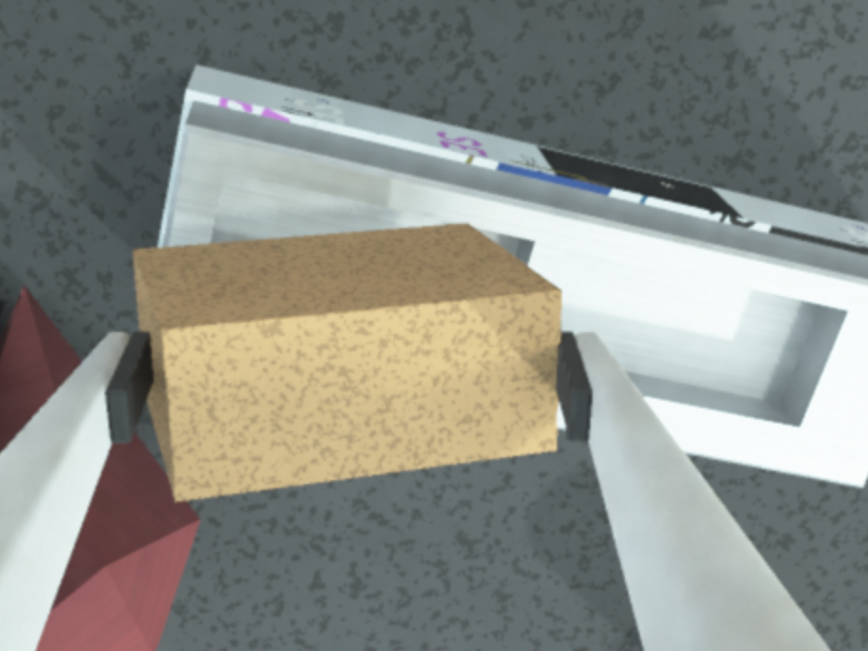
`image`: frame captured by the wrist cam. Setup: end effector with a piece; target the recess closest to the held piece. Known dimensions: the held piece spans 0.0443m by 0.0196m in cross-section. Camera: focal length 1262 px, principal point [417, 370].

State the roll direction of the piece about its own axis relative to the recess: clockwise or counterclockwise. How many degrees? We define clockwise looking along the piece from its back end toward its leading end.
counterclockwise, 14°
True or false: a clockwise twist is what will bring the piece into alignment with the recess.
True
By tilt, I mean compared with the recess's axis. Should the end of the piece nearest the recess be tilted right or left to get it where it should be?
right
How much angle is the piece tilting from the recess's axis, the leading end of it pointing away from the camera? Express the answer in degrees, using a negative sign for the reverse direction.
+3
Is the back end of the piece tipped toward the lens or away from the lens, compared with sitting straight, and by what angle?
Toward the lens, 3°
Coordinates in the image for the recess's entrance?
[366, 273]
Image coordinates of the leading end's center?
[308, 307]
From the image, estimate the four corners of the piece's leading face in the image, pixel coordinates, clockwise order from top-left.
[132, 249], [467, 222], [465, 358], [145, 394]
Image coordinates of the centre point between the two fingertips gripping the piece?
[354, 354]
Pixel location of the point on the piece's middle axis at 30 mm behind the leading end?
[366, 386]
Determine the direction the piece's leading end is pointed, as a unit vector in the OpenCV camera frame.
[-0.29, -0.34, 0.89]
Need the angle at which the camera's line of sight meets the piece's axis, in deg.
21°
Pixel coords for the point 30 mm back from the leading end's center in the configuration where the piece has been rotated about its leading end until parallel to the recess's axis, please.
[310, 405]
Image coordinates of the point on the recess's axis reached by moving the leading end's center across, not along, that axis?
[371, 308]
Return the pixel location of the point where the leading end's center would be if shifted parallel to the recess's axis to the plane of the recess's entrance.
[308, 272]
